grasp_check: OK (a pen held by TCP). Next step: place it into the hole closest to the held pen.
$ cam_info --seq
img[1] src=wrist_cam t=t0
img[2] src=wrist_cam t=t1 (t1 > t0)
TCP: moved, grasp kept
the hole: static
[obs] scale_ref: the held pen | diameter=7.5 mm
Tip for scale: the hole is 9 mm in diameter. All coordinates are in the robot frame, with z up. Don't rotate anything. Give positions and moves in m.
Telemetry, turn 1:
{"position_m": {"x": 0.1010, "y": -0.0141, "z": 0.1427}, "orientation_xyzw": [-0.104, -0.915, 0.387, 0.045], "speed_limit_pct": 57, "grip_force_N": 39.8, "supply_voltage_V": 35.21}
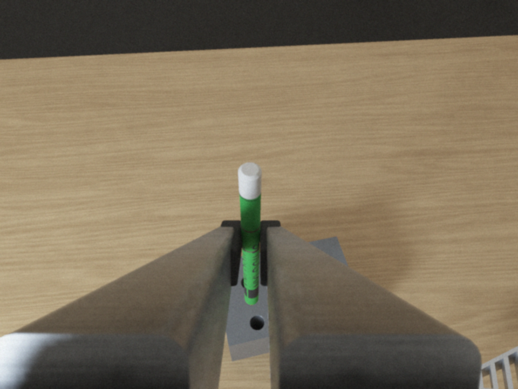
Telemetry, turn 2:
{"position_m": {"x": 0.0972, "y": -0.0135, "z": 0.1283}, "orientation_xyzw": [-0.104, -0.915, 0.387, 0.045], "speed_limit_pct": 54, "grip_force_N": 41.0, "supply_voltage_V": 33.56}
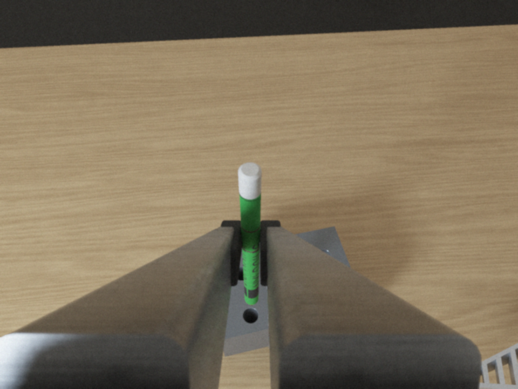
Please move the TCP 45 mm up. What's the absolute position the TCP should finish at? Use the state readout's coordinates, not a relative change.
{"x": 0.0972, "y": -0.0135, "z": 0.1733}
